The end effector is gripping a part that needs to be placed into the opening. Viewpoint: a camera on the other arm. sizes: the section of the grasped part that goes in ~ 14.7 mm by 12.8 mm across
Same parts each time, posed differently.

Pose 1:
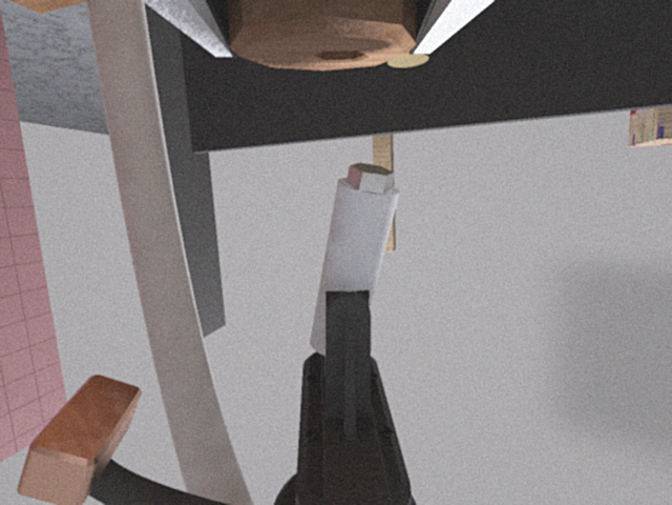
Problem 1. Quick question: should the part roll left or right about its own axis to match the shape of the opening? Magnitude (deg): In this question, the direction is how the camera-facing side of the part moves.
left, 1°

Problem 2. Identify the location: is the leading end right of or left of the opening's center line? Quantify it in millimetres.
right, 9.8 mm

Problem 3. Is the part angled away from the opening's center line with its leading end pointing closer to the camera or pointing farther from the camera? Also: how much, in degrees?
closer, 10°

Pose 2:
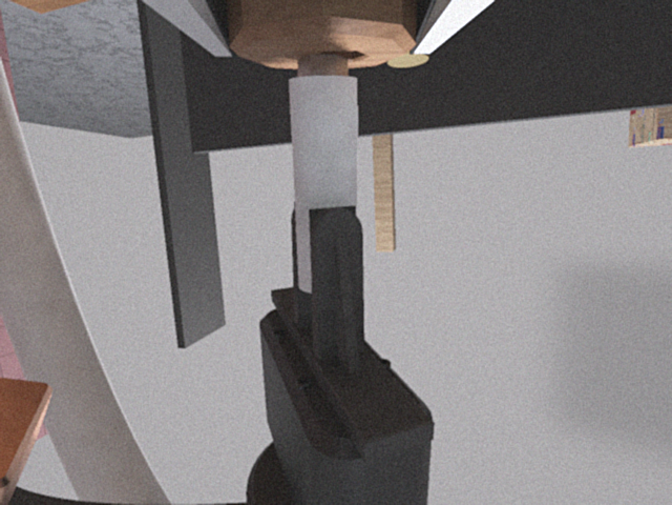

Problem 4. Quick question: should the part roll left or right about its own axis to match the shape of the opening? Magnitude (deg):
left, 1°

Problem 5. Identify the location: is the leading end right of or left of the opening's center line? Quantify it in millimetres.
left, 4.9 mm

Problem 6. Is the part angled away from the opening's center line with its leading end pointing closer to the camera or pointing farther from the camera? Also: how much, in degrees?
closer, 1°

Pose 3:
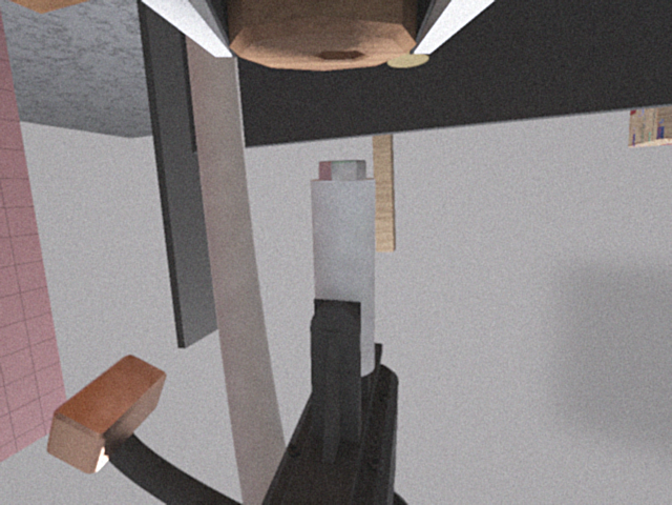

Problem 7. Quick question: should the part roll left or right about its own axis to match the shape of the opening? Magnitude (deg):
left, 1°

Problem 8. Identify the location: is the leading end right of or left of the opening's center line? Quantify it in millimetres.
right, 0.6 mm

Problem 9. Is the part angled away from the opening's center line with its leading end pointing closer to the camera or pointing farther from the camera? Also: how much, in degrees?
farther, 1°

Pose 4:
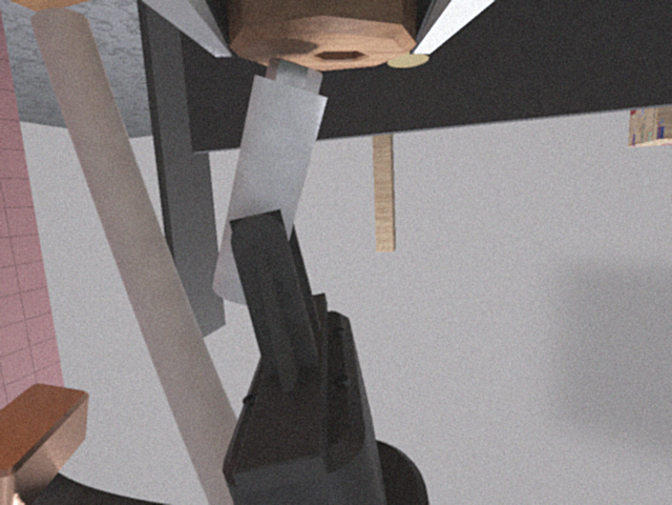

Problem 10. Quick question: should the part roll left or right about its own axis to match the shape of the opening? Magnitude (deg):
0°

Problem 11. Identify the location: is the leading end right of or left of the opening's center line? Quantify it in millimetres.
left, 11.9 mm

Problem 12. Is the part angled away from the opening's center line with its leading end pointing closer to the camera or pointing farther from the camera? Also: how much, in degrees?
closer, 5°

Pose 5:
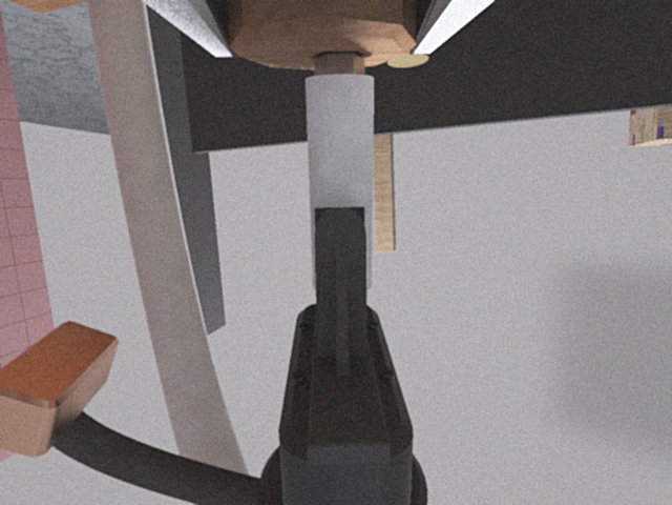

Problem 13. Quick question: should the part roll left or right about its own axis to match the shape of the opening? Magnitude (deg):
0°

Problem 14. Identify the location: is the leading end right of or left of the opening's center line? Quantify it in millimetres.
0.0 mm

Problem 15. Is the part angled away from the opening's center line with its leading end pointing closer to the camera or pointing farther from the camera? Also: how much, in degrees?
0°

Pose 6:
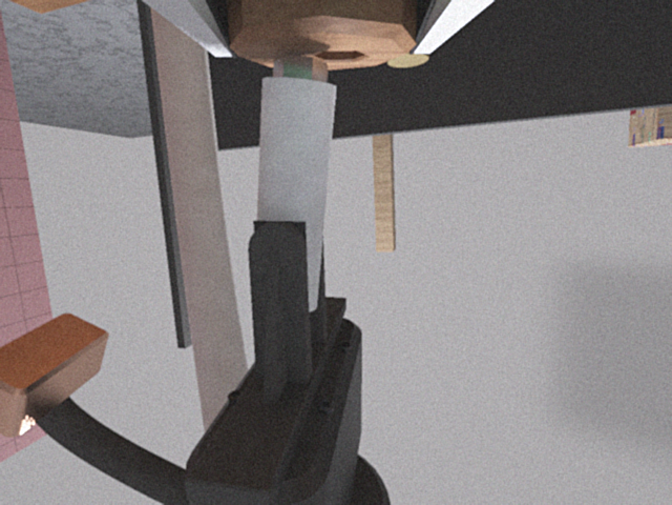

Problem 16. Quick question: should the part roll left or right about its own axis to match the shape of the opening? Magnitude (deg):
right, 2°

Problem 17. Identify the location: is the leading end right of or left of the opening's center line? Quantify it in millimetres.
left, 10.7 mm

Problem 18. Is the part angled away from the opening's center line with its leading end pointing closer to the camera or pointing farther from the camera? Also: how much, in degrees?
farther, 1°

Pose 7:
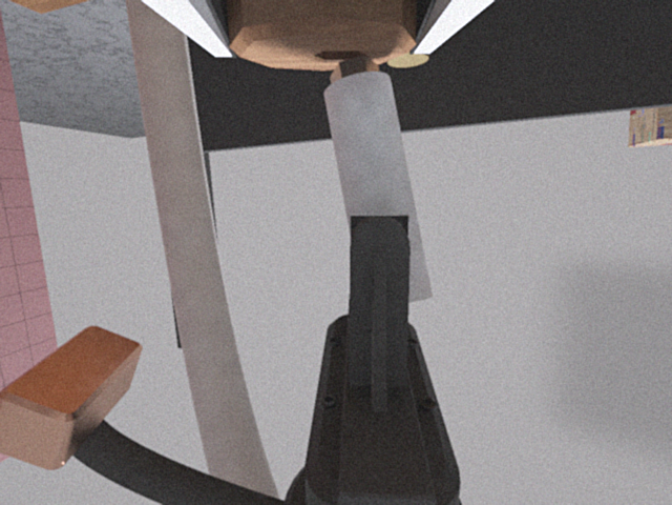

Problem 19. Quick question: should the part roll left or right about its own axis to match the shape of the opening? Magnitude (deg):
right, 8°

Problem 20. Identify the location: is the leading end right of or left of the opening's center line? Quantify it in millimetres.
right, 4.1 mm

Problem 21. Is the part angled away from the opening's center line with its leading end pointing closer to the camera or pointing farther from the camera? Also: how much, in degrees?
farther, 20°

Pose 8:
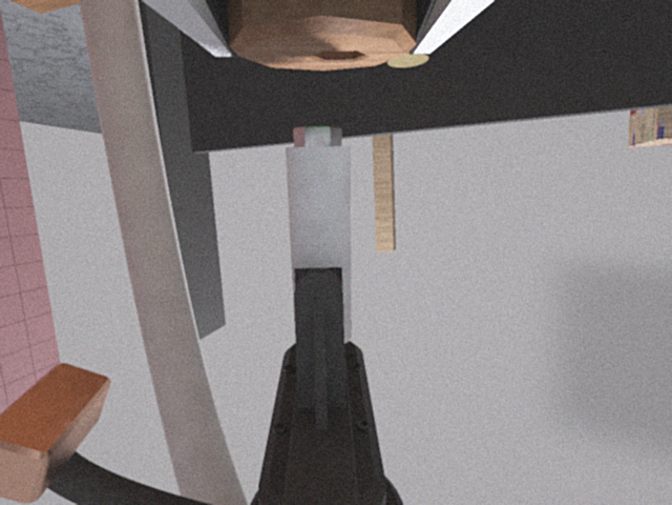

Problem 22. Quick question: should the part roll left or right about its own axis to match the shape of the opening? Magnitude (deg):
0°

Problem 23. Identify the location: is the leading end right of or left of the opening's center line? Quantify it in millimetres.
left, 6.9 mm

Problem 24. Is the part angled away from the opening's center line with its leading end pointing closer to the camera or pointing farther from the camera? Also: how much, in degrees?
0°
